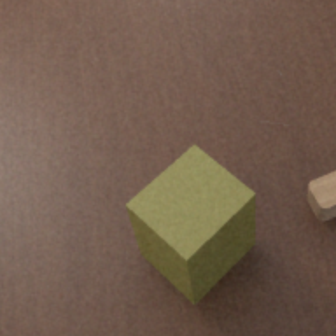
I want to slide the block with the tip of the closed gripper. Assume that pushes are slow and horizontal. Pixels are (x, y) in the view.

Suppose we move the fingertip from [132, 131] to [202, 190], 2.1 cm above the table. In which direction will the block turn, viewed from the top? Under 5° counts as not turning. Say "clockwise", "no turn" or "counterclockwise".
clockwise
